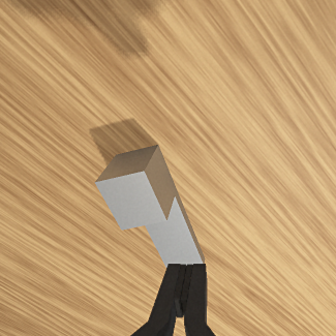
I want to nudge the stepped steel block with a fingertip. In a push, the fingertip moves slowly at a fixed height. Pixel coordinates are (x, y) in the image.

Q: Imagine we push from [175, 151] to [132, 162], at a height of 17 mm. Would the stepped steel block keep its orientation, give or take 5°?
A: No
